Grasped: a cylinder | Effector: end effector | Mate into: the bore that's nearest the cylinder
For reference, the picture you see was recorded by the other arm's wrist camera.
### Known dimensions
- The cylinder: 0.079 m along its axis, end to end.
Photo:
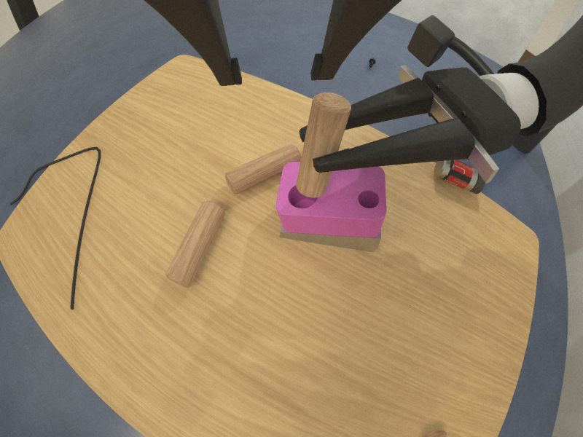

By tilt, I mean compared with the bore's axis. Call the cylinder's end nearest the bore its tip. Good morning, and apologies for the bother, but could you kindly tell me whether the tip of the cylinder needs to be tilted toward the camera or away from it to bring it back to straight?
Away

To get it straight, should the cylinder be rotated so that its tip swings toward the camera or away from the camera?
Away from the camera

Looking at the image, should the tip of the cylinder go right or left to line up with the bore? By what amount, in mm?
Left, 7.4 mm

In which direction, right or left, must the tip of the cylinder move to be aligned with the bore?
Left

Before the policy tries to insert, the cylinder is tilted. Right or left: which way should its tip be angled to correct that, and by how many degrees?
Right, 15 degrees

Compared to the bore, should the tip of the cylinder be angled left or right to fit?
Right.
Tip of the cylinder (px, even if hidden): (310, 187)
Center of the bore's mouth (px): (302, 195)
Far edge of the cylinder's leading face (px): (308, 178)
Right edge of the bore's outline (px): (317, 193)
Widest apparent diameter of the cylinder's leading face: 25 px
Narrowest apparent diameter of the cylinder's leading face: 18 px
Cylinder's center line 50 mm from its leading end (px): (323, 137)
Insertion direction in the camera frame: [0.13, 0.47, 0.87]
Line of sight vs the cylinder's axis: 45 degrees
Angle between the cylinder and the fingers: 74 degrees
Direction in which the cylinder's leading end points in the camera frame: [-0.12, 0.60, 0.79]
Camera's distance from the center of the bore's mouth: 22.6 cm
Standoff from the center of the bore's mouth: 7.5 mm
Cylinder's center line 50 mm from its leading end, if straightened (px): (304, 144)
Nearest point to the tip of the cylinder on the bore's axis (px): (301, 190)
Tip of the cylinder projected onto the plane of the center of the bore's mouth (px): (311, 192)
